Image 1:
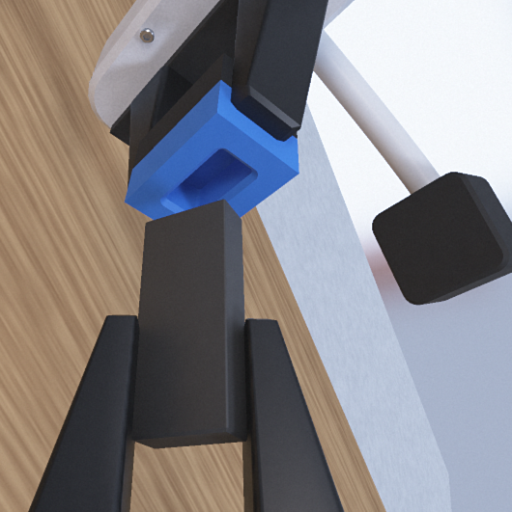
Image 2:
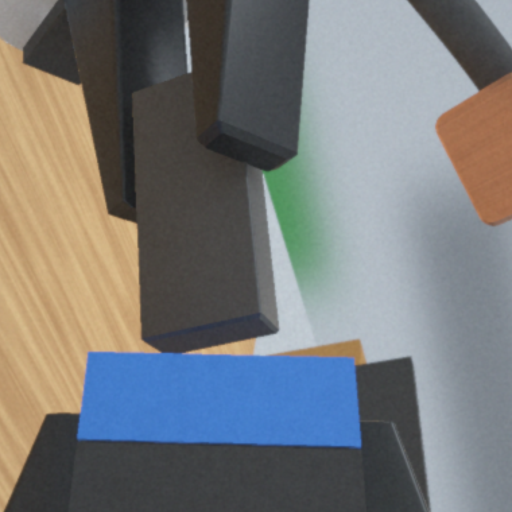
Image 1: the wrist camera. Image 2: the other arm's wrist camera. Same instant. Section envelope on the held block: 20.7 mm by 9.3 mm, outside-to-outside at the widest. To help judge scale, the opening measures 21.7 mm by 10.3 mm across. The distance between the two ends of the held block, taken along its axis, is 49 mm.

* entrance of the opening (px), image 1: [207, 188]
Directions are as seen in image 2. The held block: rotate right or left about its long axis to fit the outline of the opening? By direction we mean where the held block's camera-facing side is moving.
right
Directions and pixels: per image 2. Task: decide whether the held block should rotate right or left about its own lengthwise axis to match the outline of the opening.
right
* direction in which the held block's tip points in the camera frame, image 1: [0.04, -0.85, 0.52]
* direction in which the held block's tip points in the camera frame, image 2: [0.06, 0.93, -0.37]
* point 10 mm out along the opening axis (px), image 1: [204, 217]
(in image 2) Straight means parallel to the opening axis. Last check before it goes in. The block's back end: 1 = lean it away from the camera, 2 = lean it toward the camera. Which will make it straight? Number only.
1
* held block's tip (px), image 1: [193, 219]
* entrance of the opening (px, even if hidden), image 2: [219, 394]
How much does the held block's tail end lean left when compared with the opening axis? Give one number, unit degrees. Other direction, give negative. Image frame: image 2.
5
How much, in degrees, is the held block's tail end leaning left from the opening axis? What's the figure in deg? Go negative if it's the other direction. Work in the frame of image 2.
5
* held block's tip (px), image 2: [210, 338]
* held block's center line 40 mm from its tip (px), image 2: [195, 130]
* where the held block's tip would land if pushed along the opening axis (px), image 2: [208, 399]
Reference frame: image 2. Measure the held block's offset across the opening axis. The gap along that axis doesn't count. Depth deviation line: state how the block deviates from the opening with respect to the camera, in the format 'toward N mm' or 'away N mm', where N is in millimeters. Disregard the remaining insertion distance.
away 1.9 mm
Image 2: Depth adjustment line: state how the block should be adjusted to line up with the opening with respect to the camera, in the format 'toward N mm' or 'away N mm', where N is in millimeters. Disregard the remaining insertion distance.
toward 1.9 mm
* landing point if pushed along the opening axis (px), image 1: [197, 188]
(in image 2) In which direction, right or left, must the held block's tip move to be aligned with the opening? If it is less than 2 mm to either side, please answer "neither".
neither
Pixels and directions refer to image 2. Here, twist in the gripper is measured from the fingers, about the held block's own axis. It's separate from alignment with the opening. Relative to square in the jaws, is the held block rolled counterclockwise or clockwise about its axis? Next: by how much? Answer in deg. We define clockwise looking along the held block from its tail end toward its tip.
counterclockwise, 29°
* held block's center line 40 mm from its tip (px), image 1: [189, 390]
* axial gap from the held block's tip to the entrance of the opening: 10.8 mm
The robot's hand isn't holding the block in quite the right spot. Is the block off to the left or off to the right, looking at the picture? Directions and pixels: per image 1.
It's off to the left.
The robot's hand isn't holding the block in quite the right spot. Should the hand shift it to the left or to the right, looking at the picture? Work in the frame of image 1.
It should shift it to the right.
